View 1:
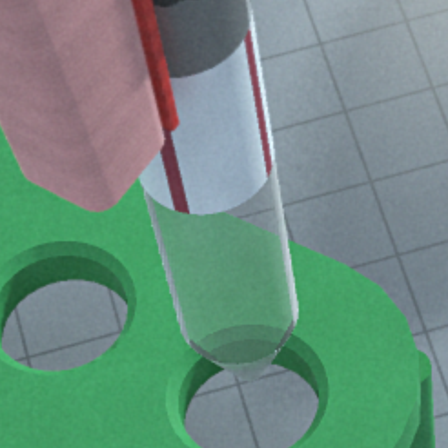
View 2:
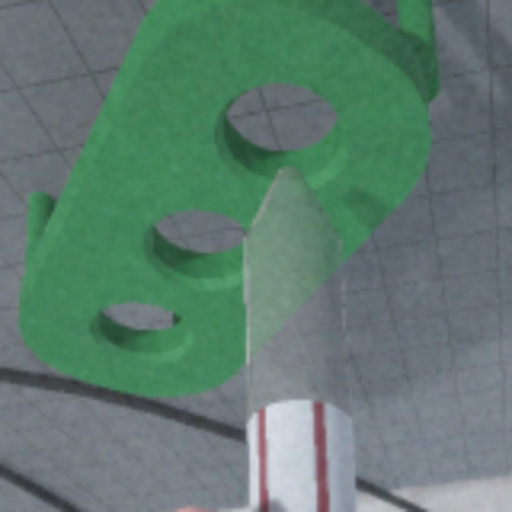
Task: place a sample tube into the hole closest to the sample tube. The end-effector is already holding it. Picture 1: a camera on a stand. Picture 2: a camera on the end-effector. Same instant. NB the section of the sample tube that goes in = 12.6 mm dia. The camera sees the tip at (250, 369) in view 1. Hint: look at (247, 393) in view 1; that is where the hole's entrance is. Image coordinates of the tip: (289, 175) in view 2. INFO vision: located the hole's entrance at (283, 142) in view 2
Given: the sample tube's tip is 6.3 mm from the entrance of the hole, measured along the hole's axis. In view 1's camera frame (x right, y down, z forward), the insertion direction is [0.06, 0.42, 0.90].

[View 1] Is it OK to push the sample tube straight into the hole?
Yes. It's lined up and straight, so push it straight in.
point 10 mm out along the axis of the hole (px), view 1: (236, 346)
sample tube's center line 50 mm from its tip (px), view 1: (185, 65)
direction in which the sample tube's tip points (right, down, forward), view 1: [0.06, 0.42, 0.90]
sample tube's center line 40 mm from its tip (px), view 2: (301, 447)
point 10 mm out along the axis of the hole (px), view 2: (285, 204)
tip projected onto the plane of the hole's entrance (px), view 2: (288, 136)
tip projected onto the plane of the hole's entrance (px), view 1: (256, 398)

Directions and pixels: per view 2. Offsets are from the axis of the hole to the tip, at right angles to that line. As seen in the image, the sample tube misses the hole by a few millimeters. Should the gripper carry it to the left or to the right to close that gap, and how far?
To the left, 0.7 mm

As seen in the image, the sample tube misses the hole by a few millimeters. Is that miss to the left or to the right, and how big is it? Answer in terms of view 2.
To the right, 0.7 mm
